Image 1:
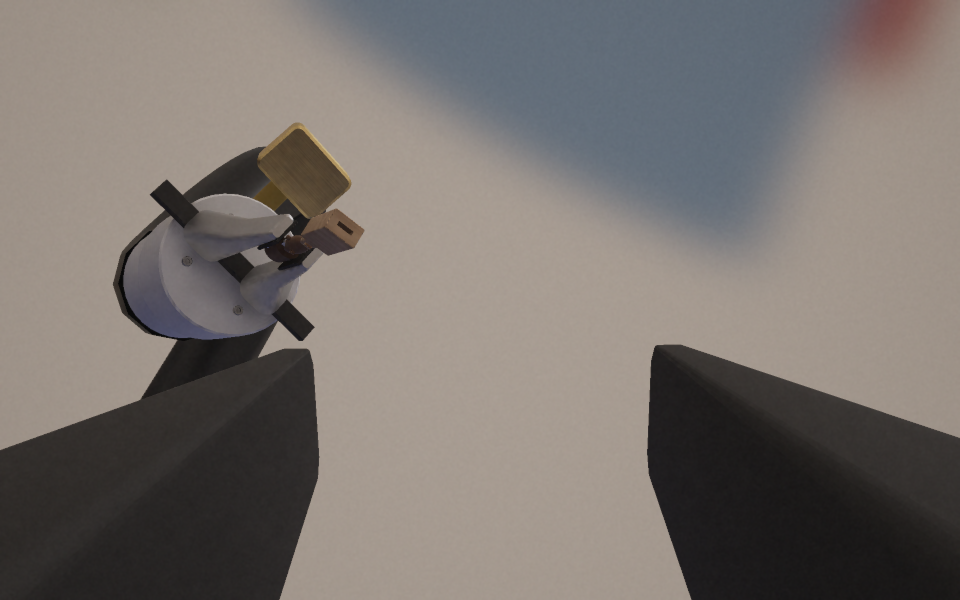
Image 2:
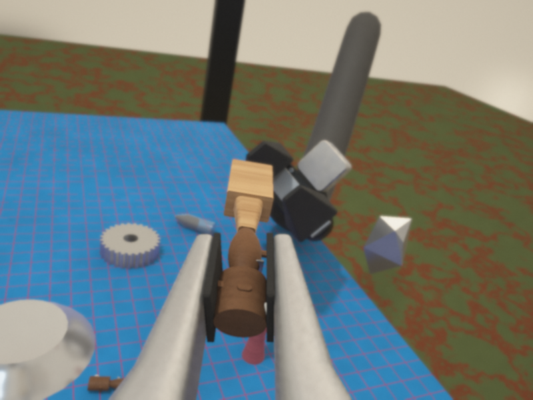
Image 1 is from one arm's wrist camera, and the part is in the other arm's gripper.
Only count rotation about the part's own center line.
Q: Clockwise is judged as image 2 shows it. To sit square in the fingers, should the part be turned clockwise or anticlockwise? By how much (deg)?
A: 11° anticlockwise
